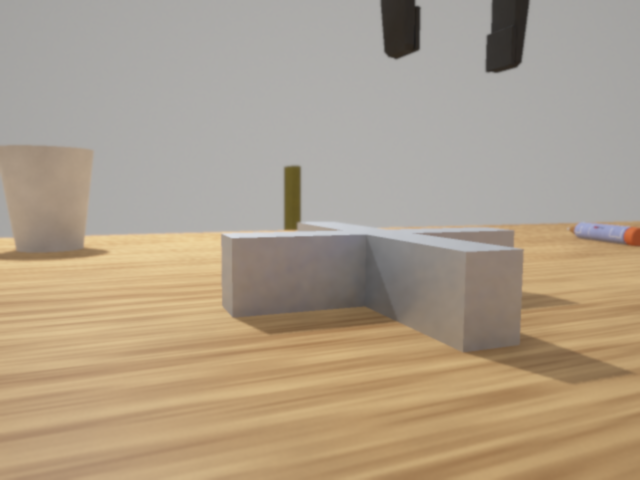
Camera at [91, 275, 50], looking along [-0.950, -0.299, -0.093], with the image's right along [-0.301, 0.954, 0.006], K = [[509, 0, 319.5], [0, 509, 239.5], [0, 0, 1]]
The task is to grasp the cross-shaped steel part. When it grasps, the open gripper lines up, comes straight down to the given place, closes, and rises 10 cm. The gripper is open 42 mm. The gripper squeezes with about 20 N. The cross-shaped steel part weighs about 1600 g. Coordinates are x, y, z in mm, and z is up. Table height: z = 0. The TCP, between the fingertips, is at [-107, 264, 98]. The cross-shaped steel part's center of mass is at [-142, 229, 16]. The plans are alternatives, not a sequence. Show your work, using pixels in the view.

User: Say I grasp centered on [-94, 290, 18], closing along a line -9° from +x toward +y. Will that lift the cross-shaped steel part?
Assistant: Open fingertips: [517, 300] and [528, 279]
Their height above the table: 18 mm
Way in: clear.
The fingers overlap it by 14 mm from their tips.
They meet a corner or a slope.
That's too steep for friction to hold.
Answer: No.

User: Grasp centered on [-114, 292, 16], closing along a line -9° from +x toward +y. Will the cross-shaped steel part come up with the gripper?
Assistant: Open fingertips: [520, 292] and [529, 275]
Their height above the table: 16 mm
Way in: a finger hits the cross-shaped steel part at [502, 247].
Answer: No
